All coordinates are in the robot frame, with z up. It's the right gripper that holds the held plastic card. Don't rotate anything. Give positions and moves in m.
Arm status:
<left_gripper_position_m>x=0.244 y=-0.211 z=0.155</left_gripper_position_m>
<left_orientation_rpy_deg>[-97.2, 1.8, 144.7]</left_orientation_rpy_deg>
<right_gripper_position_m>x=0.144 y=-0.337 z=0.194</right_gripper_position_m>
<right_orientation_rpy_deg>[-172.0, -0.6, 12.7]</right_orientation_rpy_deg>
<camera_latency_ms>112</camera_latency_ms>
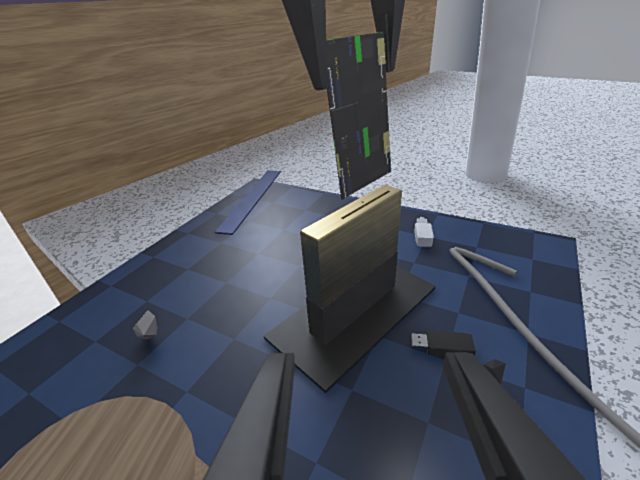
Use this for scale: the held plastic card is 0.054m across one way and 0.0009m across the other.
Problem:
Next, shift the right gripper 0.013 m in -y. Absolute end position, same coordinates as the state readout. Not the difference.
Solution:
x=0.144 y=-0.350 z=0.194
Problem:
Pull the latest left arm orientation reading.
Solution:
[-97.2, 1.8, 144.7]
